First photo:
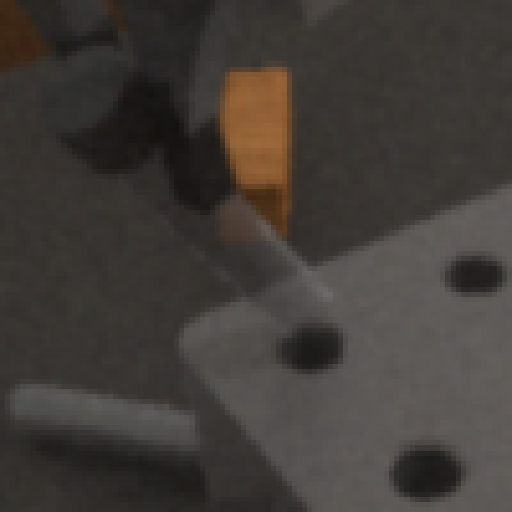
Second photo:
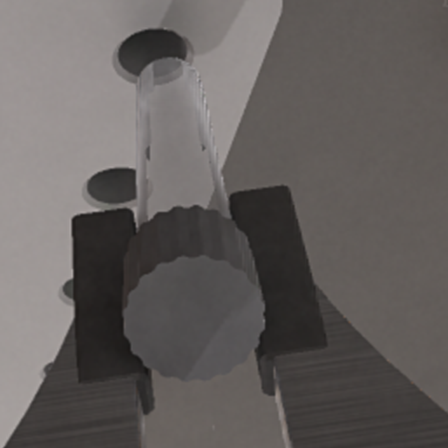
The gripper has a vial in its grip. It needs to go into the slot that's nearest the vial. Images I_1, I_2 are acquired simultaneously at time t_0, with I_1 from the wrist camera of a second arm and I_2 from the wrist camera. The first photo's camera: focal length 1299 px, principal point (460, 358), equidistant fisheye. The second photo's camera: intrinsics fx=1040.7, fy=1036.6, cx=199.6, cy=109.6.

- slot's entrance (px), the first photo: (311, 346)
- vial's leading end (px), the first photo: (306, 312)
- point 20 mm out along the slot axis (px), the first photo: (303, 262)
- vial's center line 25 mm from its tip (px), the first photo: (248, 255)
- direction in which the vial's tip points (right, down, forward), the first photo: [0.29, 0.35, 0.89]
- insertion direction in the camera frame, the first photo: [-0.01, 0.73, 0.68]
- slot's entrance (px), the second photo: (153, 57)
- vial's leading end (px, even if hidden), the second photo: (169, 88)
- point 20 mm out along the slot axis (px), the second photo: (165, 145)
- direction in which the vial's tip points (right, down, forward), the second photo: [-0.06, -0.31, 0.95]
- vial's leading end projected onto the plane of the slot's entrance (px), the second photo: (165, 62)
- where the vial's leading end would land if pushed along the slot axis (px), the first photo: (308, 337)
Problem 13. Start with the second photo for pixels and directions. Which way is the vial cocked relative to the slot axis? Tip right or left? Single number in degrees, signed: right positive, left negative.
+1
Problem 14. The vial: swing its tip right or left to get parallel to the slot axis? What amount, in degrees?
left, 1°
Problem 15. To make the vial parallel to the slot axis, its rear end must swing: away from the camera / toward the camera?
away
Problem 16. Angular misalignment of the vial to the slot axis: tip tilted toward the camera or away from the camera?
away
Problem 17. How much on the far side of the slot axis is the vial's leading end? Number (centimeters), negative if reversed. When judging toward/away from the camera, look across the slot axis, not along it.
+0.15
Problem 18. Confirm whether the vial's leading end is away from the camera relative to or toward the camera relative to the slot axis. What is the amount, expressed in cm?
away, 0.15 cm
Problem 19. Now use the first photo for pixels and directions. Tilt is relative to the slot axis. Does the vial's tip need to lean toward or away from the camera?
It needs to lean toward the camera.
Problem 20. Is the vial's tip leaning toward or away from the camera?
It's leaning away from the camera.
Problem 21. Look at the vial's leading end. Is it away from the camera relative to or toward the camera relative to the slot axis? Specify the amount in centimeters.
away, 0.25 cm
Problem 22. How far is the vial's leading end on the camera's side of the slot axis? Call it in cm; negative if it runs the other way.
-0.25
